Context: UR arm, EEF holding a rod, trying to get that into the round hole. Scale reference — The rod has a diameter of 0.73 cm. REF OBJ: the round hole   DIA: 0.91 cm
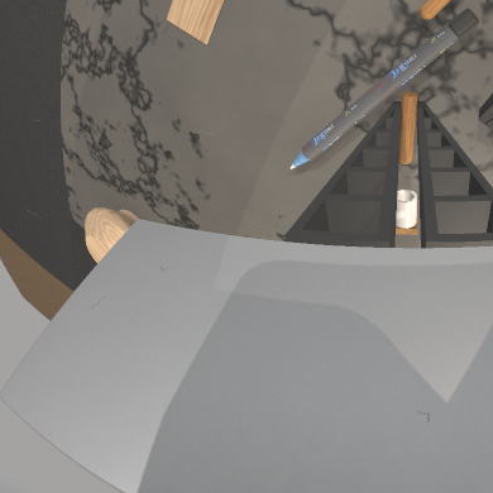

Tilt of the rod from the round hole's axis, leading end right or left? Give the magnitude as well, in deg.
3° left
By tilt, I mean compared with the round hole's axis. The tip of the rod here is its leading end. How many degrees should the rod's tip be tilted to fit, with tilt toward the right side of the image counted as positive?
3°
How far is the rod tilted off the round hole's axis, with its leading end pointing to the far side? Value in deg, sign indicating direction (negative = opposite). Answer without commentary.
-1
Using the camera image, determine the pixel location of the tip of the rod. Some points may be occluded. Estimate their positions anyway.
(405, 163)
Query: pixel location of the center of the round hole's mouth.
(405, 195)
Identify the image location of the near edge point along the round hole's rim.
(405, 200)
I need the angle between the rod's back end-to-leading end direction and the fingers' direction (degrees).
91
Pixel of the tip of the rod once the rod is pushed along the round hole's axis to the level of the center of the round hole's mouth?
(405, 195)
